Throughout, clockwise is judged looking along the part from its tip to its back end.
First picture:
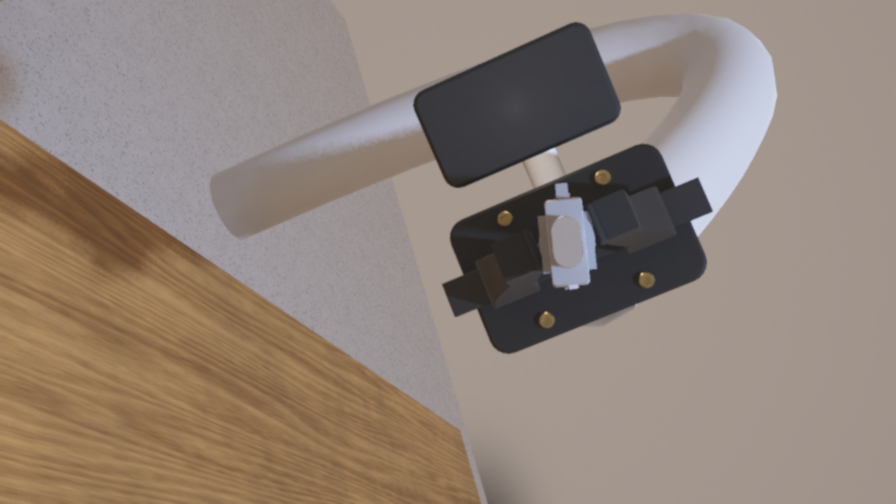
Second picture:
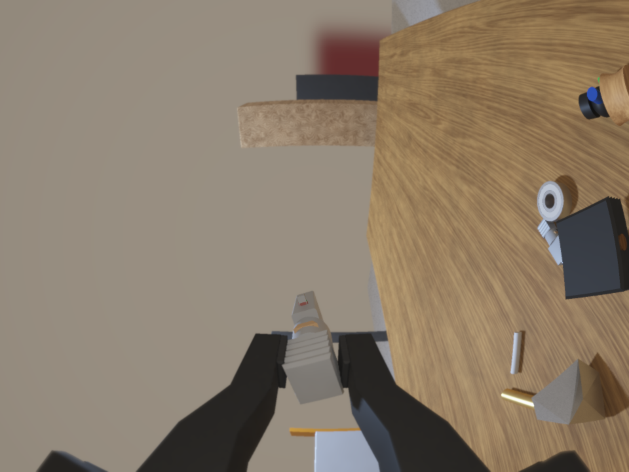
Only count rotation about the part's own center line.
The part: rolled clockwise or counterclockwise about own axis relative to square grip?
Clockwise
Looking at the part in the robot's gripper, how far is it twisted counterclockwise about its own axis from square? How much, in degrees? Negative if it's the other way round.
-17
